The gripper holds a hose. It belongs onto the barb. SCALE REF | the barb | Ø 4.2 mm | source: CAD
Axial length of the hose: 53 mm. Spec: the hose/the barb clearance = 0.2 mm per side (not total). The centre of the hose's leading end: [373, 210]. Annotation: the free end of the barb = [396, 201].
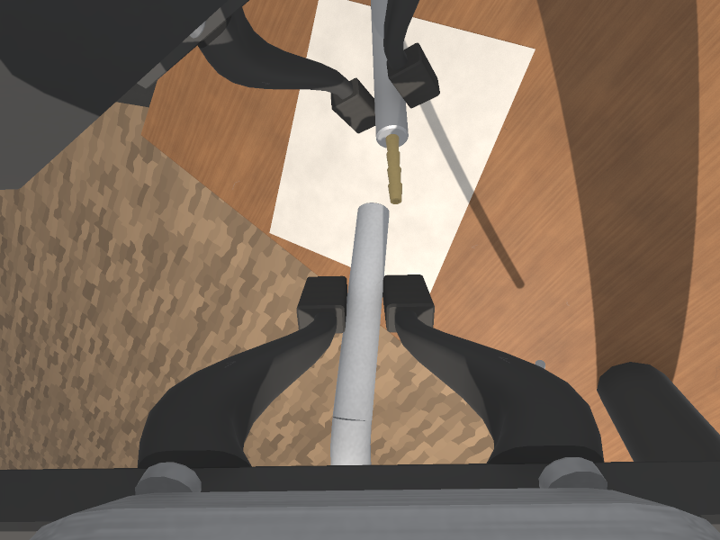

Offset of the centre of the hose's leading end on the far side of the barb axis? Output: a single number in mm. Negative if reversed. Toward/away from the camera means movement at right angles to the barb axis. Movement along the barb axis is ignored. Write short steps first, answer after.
Leading end at [373, 210], barb at [396, 201]
Gap along the axis ≈ 3.9 mm
Pushed straight on, it lands at [373, 198]
Its miss has a component of 4.3 px closer to the camera
Scale that way ≈ 1.95 px/mm
Offset = 4.3 / 1.95 = 2.2 mm
So: -2.2

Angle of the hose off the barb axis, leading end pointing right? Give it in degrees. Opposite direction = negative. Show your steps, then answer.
Leading end at [373, 210]
50 mm back along its center line: [353, 405]
If it were straight, that would be at [380, 406]
The difference has a component of 26.3 px left
At about 4.47 px/mm, that's 26.3 / 4.47 = 5.9 mm
Its back end leans asin(5.9 / 50) = 7° that way, so its leading end points right
So: 7

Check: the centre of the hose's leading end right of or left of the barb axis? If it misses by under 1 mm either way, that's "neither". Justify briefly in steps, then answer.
Leading end at [373, 210], barb at [396, 201]
Gap along the axis ≈ 3.9 mm
Pushed straight on, it lands at [373, 198]
Its miss has a component of 22.7 px left
Scale that way ≈ 3.57 px/mm
Offset = 22.7 / 3.57 = 6.4 mm
So: Left

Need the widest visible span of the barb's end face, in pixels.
12 px

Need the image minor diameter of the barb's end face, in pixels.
6 px

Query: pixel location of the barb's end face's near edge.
[396, 198]

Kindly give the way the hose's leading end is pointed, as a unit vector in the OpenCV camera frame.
[0.10, -0.93, 0.35]

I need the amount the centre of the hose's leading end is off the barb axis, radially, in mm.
6.7 mm
